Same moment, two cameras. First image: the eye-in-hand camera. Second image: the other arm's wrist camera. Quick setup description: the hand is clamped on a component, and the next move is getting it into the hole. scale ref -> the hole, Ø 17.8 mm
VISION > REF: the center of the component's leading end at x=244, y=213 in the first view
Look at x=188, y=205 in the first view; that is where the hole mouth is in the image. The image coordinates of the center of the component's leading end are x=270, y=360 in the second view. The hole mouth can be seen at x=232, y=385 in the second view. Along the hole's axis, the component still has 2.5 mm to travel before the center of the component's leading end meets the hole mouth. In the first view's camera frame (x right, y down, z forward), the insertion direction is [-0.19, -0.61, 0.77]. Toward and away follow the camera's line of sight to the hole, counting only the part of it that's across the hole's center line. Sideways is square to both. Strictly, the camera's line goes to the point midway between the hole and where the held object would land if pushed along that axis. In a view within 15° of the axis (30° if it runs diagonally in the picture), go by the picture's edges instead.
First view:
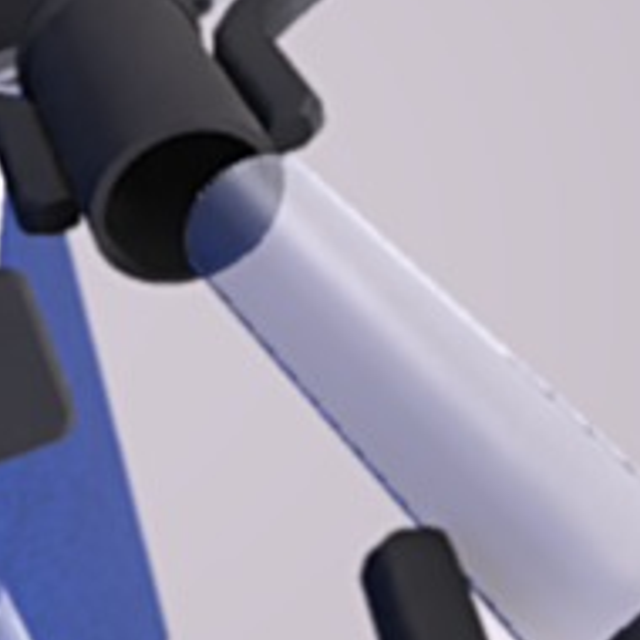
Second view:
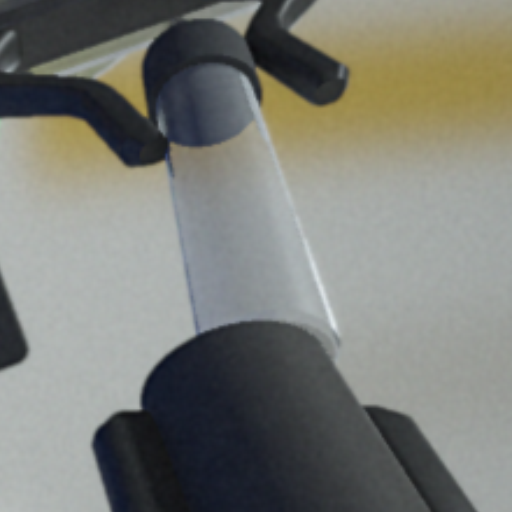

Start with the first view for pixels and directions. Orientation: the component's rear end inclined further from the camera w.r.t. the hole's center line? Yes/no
Yes
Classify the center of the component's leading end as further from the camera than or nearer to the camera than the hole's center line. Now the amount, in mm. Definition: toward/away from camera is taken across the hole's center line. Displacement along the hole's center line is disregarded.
Further, 2.5 mm
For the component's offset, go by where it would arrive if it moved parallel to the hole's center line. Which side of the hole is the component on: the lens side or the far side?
the far side
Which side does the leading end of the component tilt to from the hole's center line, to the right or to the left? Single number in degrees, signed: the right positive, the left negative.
-10
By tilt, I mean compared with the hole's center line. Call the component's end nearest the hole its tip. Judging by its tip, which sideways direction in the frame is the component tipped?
Left
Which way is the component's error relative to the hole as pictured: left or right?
Right
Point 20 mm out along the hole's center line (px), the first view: x=255, y=331
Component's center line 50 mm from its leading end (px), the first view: x=614, y=594
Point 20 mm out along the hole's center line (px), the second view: x=174, y=270
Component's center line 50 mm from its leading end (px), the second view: x=207, y=119
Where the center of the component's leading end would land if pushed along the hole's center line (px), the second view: x=279, y=376
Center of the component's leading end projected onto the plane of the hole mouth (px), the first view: x=236, y=200
